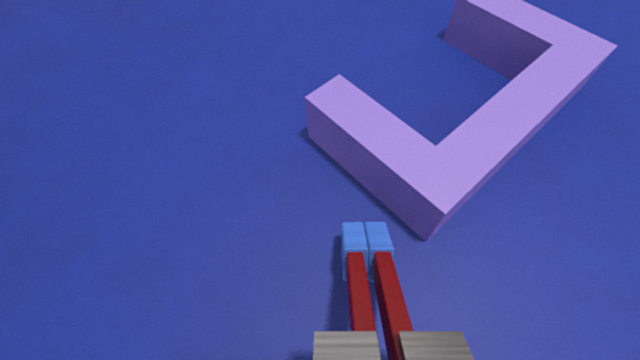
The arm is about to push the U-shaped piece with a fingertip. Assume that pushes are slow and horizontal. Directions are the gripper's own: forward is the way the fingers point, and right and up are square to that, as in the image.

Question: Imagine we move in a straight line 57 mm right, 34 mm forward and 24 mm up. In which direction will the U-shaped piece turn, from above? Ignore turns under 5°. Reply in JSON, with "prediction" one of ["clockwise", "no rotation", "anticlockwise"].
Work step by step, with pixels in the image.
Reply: The push goes from (363, 237) to (472, 158).
In the image, it goes mostly right.
The center of mass is at (474, 103). Projected to the push's height, it's at (470, 111).
The push's line passes below the center of mass.
Pushing right, below the center of mass, turns it counterclockwise.
Answer: {"prediction": "anticlockwise"}

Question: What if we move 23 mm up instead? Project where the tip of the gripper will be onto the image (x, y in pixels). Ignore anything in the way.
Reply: (365, 190)

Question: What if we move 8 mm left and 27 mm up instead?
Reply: (345, 182)
